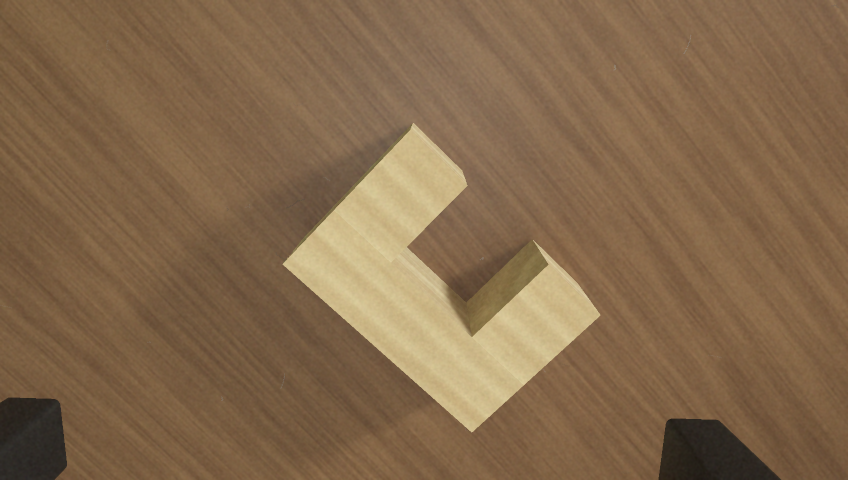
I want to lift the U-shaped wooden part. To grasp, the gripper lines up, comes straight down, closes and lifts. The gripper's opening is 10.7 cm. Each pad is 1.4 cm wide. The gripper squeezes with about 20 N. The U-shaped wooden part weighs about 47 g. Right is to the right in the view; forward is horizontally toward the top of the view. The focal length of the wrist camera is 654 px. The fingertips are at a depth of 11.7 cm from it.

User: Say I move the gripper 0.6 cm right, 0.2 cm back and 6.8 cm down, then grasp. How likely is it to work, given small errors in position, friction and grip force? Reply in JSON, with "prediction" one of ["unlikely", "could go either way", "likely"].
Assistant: {"prediction": "could go either way"}

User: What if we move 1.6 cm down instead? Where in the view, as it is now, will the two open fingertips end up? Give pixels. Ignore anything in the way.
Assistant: (106, 393) and (635, 410)

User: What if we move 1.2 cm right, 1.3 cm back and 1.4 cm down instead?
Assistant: (169, 456) and (694, 473)

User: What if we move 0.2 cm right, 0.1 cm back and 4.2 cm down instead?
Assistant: (166, 347) and (608, 361)
